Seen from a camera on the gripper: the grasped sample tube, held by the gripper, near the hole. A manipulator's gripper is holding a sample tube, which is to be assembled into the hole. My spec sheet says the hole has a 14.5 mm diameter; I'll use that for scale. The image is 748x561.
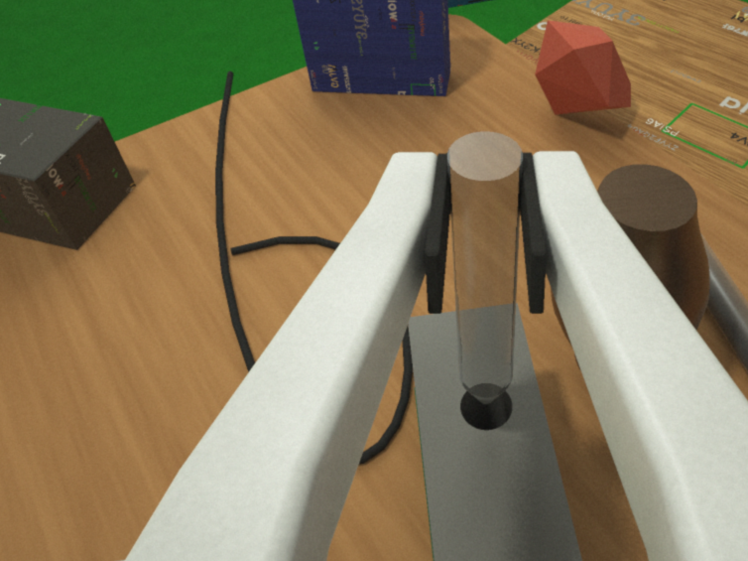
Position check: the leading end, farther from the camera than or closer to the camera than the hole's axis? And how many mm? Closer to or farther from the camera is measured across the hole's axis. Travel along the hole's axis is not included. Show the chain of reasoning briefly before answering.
Leading end at [486, 398], hole at [486, 406]
Gap along the axis ≈ 6.7 mm
Pushed straight in, it lands at [486, 411]
Its miss has a component of 5.0 px closer to the camera
Scale that way ≈ 3.28 px/mm
Offset = 5.0 / 3.28 = 1.5 mm
Final answer: 1.5 mm closer
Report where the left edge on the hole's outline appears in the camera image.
[460, 406]
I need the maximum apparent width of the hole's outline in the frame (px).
52
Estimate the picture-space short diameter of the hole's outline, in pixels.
47
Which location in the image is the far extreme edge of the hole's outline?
[486, 383]
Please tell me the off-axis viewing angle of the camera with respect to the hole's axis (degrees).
29
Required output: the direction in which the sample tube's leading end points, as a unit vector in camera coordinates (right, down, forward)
[0.02, 0.70, 0.71]
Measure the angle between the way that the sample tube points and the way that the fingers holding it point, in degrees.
74
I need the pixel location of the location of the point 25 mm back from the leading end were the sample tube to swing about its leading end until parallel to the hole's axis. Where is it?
[485, 345]
